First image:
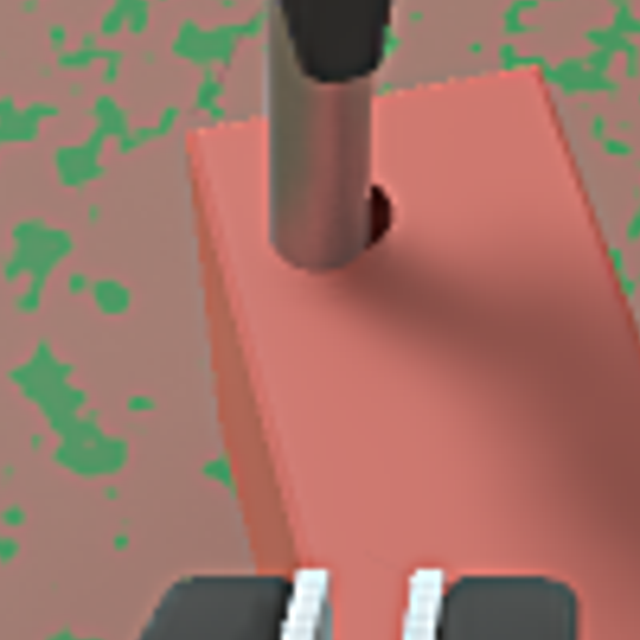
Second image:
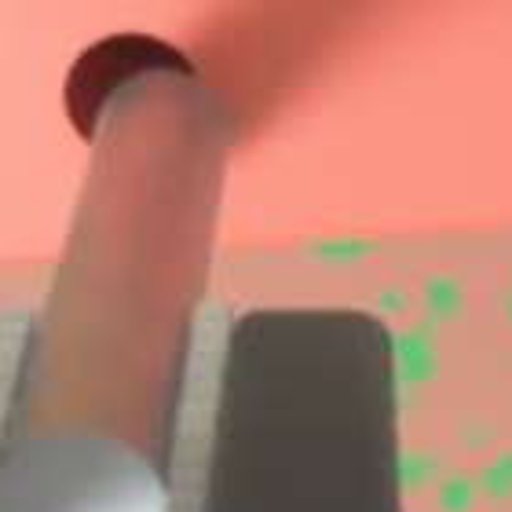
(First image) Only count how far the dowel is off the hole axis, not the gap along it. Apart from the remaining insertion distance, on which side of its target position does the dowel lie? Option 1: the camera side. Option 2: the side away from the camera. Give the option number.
1

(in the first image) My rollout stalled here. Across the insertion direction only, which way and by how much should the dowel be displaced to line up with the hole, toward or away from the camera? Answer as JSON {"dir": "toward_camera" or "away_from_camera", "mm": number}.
{"dir": "away_from_camera", "mm": 2}

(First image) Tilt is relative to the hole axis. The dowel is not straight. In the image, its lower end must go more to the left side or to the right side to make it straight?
right

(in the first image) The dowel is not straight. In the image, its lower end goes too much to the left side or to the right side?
left

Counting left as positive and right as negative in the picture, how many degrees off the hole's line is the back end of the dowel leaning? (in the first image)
-2.8°

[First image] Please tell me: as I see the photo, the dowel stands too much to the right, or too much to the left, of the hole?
Too much to the left
